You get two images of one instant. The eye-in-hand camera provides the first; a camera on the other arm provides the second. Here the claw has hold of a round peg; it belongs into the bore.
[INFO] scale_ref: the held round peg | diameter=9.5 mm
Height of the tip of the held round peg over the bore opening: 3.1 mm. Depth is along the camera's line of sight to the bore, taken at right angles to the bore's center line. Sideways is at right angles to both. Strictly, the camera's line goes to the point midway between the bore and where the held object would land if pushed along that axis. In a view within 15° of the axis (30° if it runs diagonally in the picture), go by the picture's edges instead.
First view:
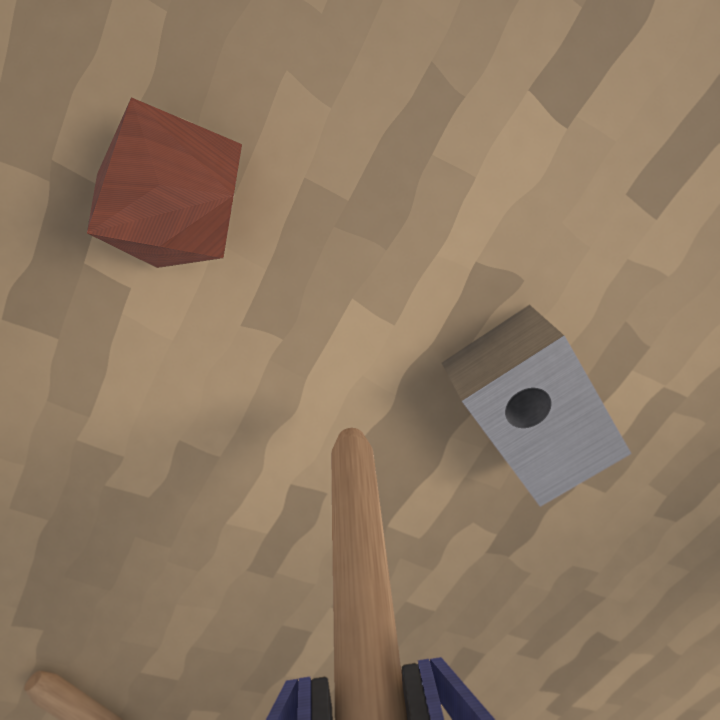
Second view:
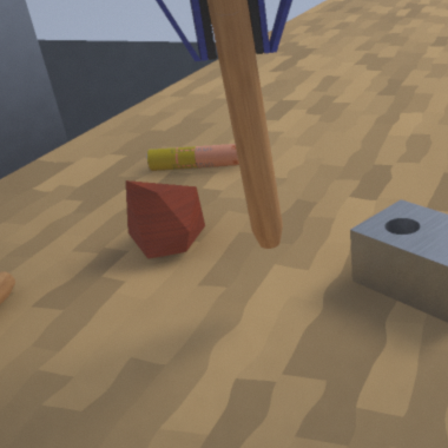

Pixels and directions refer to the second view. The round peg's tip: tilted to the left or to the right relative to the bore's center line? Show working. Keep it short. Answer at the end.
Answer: Tip at [270, 243]
50 mm back along its center line: [241, 81]
If it were straight, that would be at [248, 78]
The difference has a component of 6.6 px to the left
At about 3.82 px/mm, that's 6.6 / 3.82 = 1.7 mm
Its rear end leans asin(1.7 / 50) = 2° that way, so its tip points to the right
Answer: right

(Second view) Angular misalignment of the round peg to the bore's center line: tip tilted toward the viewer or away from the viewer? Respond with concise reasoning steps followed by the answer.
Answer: If it were straight, the round peg would be seen about 61° from end-on
It's seen about 59° from end-on
Its rear end leans 61 - 59 = 2° toward the viewer, so its tip points away from the viewer
Answer: away

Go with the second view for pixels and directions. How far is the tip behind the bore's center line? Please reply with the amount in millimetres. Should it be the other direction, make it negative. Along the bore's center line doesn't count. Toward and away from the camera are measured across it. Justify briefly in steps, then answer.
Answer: The second view: tip at [270, 243], bore at [402, 226]
The first view: tip at [351, 438], bore at [528, 408]
Let g be the gap along the axis, d the offset away from the second view's camera, and s the offset to the right in the second view
s ≈ -42.2 mm
In the second view it looks -5.2 mm out along the axis: 0.88 g + 0.47 d + 0.06 s = -5.2
In the first view it looks -16.4 mm out along the axis: 0.64 g - 0.5 d + 0.58 s = -16.4
Solving: g = 3.3 mm, d = -11.9 mm
Answer: -11.9
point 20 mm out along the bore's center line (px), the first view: [565, 459]
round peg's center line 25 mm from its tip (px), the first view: [356, 519]
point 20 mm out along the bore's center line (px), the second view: [402, 169]
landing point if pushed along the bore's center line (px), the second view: [271, 252]
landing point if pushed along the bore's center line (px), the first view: [350, 431]
